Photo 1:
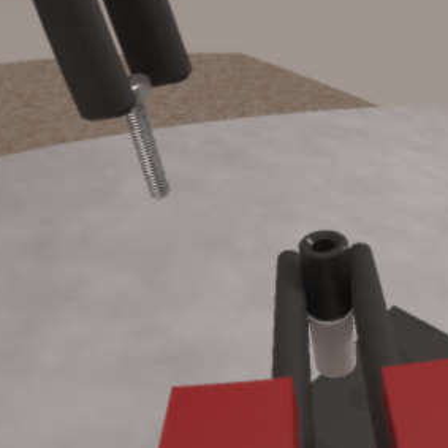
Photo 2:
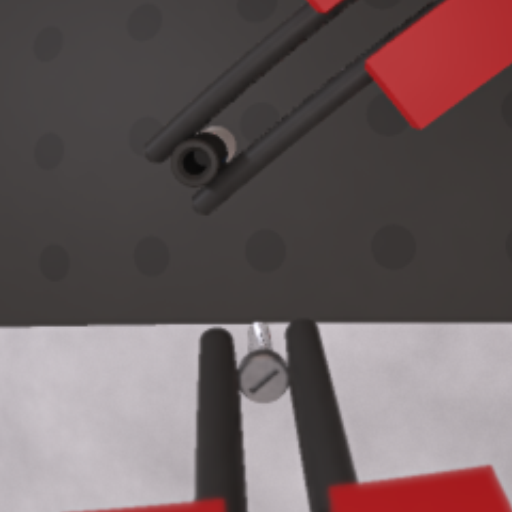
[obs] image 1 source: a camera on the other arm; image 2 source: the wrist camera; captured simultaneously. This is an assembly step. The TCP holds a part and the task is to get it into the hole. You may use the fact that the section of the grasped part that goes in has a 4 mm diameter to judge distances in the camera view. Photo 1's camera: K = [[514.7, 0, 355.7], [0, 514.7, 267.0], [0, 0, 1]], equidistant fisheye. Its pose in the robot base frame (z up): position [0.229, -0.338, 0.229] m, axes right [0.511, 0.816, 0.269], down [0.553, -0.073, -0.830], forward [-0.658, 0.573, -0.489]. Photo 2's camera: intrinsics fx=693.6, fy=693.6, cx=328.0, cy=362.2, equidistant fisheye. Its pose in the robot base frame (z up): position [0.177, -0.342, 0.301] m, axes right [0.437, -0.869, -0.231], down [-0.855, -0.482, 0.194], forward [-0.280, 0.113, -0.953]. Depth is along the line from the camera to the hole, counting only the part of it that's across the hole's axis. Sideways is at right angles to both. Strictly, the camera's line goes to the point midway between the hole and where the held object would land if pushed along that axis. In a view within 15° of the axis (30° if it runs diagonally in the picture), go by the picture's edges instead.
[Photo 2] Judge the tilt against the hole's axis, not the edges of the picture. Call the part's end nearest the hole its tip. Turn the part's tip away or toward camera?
toward
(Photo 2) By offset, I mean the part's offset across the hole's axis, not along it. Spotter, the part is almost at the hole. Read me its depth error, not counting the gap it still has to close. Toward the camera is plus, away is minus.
-21.0 mm
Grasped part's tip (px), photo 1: [160, 193]
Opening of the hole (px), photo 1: [323, 242]
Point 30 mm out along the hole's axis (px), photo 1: [307, 74]
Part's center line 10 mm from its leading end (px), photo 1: [146, 147]
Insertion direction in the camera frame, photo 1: [0.05, 0.80, 0.60]
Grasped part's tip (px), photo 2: [258, 332]
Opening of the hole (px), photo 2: [194, 163]
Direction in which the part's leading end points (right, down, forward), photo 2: [-0.13, -0.35, 0.93]
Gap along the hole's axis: 8.3 mm
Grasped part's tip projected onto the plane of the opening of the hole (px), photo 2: [261, 316]
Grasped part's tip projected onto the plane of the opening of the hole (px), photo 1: [171, 230]
